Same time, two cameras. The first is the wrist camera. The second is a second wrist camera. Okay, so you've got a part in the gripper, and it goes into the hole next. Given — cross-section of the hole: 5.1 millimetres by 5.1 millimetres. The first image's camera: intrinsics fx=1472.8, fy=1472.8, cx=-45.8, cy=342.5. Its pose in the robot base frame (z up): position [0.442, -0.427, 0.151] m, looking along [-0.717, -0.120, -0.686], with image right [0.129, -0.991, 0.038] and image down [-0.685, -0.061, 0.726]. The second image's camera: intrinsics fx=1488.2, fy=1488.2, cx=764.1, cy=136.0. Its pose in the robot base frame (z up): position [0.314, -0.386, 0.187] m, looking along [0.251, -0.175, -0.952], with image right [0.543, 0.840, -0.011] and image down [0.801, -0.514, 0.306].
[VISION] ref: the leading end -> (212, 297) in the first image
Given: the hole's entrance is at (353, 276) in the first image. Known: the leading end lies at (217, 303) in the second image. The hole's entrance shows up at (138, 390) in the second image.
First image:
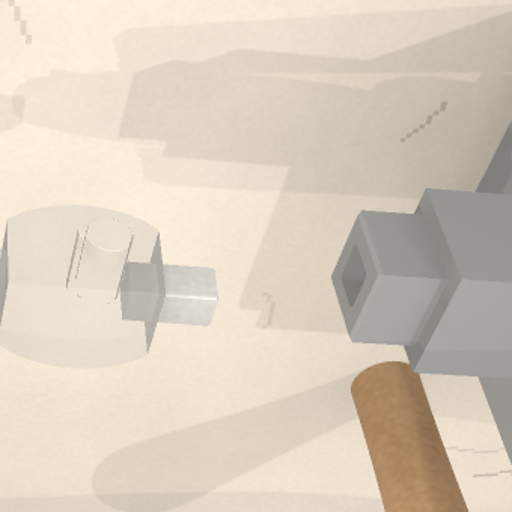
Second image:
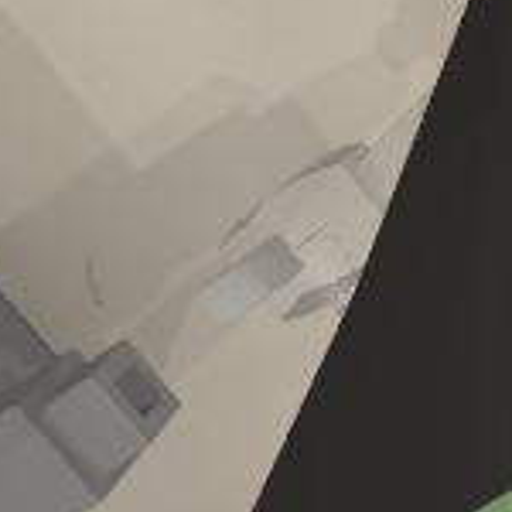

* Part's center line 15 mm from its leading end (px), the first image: (71, 286)
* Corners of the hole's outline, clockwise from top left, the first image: (355, 241), (367, 275), (351, 310), (340, 276)
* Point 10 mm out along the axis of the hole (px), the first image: (262, 269)
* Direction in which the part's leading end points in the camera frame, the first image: [1.00, 0.07, 0.06]
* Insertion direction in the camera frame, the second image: [-0.84, 0.51, 0.18]
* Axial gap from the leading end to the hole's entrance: 14.6 mm
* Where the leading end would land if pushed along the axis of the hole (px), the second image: (113, 369)
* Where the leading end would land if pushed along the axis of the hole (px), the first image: (344, 306)

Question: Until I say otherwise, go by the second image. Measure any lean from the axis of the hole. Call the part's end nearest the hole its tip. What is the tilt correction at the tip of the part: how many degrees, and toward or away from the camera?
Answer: 2° away from the camera

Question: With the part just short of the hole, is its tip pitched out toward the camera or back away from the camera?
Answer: Out toward the camera

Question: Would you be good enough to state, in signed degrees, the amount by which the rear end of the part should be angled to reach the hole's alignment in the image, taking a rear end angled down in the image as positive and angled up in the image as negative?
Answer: +2°

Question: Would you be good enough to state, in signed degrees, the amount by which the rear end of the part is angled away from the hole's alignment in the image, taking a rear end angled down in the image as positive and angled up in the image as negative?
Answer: -2°

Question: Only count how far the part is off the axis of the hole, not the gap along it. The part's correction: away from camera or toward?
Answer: Away from the camera.

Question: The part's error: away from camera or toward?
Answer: Toward the camera.

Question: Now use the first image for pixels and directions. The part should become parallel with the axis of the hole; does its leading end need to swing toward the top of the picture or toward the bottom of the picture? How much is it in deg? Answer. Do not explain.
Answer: 0°
